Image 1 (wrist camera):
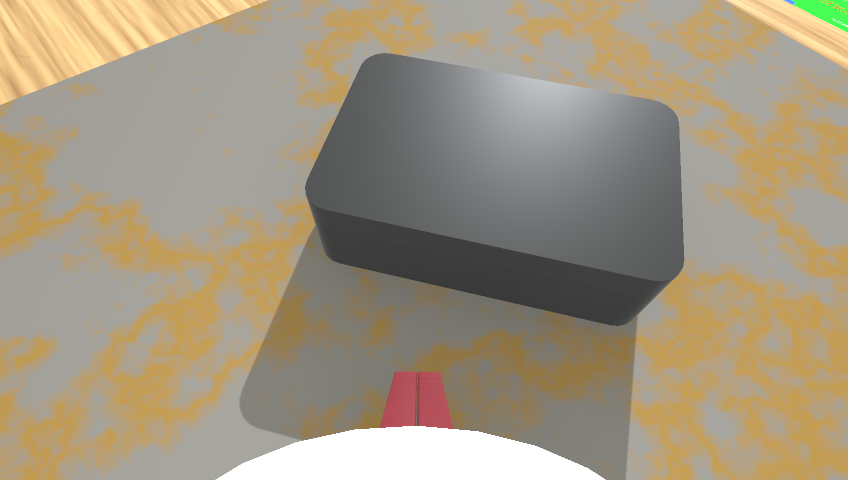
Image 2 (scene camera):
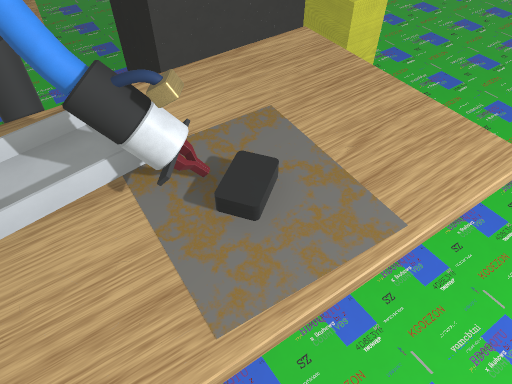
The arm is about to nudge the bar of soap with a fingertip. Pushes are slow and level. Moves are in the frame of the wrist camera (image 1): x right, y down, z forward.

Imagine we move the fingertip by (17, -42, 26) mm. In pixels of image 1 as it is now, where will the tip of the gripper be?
(479, 217)

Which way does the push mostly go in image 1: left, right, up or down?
up

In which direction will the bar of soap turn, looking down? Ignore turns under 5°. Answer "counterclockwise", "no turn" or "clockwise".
no turn

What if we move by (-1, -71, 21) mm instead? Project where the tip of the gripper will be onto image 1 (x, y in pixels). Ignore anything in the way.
(415, 113)

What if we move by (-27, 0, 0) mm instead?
(300, 395)
